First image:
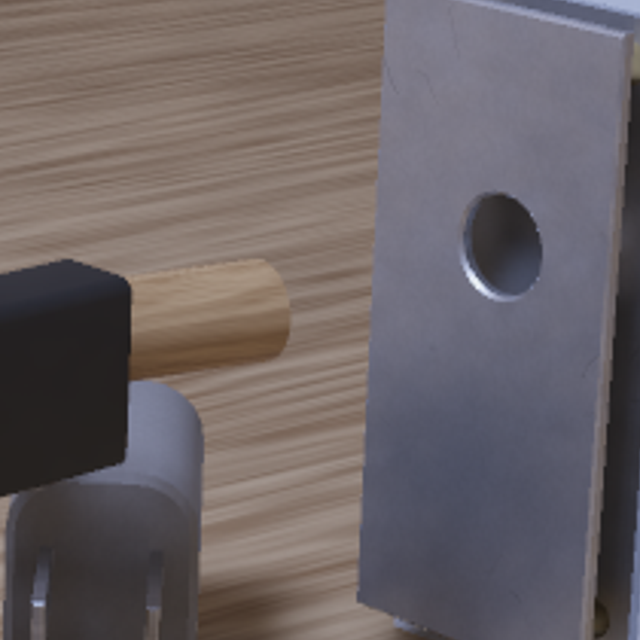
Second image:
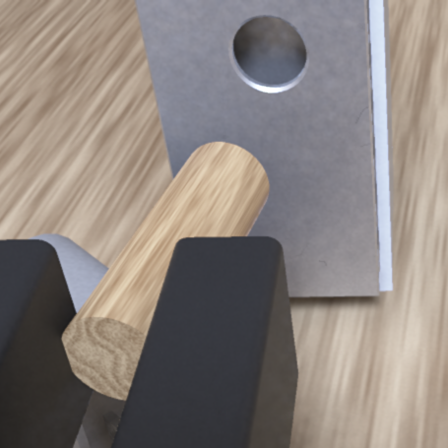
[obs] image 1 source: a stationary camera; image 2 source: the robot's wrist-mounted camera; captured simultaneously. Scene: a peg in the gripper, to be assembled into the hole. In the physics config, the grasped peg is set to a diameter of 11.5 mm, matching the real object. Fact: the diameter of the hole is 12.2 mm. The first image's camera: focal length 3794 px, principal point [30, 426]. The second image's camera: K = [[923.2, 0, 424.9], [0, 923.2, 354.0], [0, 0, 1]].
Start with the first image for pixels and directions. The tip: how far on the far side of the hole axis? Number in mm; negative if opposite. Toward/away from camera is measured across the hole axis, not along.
+2.0

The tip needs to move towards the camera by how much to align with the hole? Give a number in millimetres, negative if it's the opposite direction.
+2.0

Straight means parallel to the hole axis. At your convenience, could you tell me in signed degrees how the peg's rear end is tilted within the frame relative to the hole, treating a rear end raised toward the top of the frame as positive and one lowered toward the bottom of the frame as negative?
+5°

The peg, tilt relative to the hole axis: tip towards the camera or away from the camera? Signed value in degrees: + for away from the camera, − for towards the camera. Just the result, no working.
-9

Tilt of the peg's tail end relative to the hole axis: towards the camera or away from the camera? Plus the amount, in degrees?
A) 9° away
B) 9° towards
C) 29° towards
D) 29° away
A
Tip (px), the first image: [260, 310]
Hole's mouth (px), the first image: [499, 246]
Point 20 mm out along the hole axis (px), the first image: [382, 276]
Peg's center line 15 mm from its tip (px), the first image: [148, 326]
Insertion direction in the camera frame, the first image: [0.75, -0.20, 0.63]
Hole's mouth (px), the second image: [269, 54]
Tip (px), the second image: [227, 180]
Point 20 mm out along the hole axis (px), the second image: [255, 111]
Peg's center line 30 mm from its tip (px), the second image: [142, 316]
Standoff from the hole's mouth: 37.7 mm
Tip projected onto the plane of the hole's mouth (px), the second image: [259, 60]
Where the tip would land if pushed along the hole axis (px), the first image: [488, 251]

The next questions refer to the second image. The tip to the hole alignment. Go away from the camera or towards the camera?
Towards

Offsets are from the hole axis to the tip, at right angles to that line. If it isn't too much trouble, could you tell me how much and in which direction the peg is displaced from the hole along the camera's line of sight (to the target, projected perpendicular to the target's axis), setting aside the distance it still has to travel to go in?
1.5 mm away from the camera
